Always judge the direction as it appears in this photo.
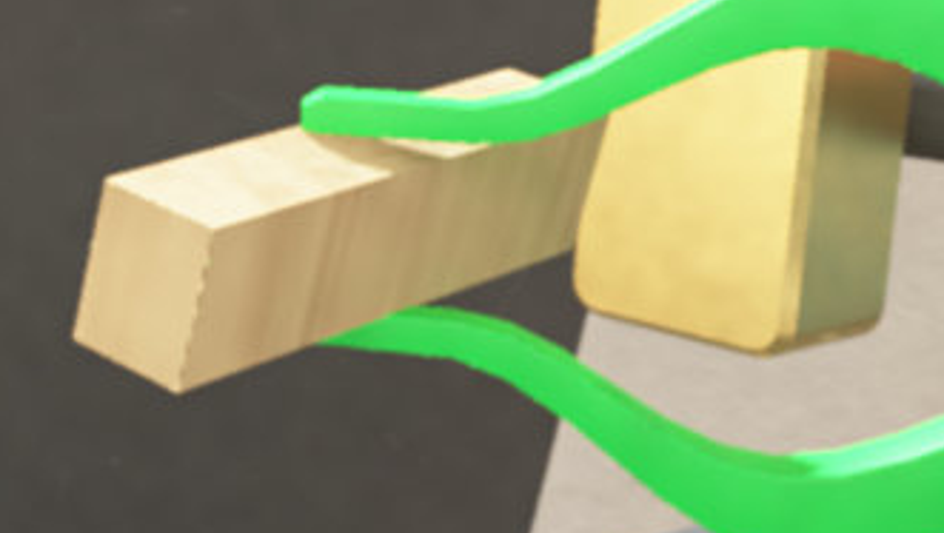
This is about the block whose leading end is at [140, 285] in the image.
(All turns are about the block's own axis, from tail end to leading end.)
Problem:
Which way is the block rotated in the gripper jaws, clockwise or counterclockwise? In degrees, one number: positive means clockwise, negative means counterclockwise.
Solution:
+10

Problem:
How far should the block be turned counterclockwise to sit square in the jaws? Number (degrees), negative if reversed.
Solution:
+10

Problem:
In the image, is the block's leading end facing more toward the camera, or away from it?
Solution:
toward
